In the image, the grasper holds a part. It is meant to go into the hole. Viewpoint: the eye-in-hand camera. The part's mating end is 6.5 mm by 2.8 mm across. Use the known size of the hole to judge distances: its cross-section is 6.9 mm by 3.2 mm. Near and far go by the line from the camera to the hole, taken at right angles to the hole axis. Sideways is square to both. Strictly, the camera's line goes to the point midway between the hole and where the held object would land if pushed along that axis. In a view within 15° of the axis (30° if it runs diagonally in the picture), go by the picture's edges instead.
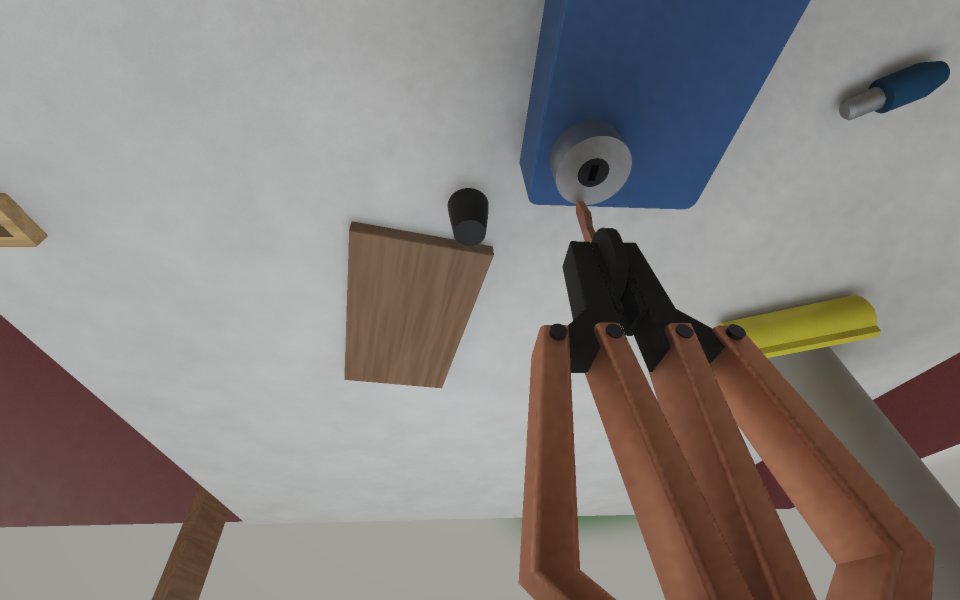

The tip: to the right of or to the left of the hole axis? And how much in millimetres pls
9.4 mm left
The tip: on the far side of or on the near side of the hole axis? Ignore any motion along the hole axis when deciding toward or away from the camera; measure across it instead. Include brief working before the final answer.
Tip at (579, 202), hole at (593, 172)
Gap along the axis ≈ 1.3 mm
Pushed straight in, it lands at (579, 201)
Its miss has a component of 18.8 px to the far side
Scale that way ≈ 2.0 px/mm
Offset = 18.8 / 2.0 = 9.4 mm
Answer: Far side
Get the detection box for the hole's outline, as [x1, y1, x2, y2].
[587, 164, 599, 180]
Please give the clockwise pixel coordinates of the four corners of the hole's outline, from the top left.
(592, 164), (599, 165), (594, 180), (587, 180)
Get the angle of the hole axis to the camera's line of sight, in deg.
35
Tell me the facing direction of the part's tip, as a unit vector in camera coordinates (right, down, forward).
[-0.01, -0.73, 0.68]
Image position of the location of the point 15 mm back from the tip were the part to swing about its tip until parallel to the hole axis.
(588, 224)
